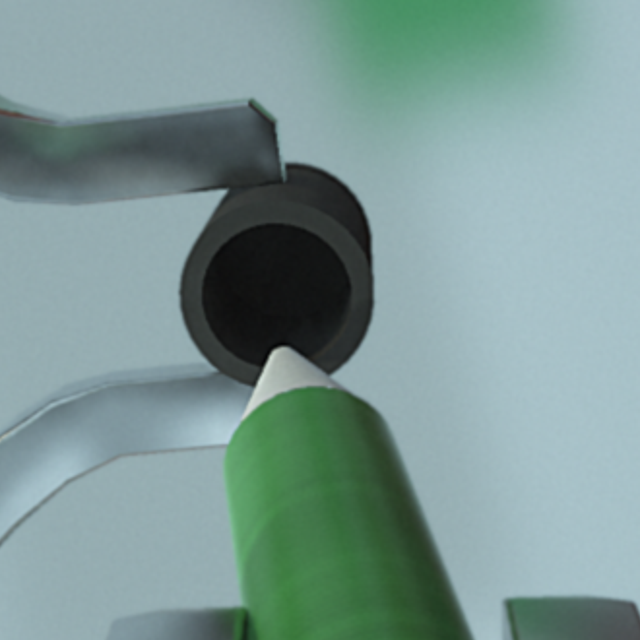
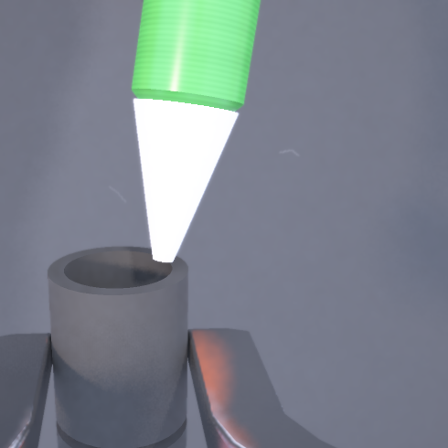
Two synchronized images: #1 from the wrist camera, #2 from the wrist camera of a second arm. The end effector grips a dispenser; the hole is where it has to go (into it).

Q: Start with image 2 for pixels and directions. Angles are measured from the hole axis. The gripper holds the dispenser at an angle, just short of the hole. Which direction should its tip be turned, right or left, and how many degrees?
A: Right, 9 degrees
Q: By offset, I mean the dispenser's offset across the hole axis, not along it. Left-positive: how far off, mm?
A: -5.1 mm
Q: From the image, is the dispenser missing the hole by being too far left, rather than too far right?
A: No
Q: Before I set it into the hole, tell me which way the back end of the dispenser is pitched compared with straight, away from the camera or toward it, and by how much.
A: Away from the camera by 9°
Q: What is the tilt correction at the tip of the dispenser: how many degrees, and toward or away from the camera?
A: 9° away from the camera
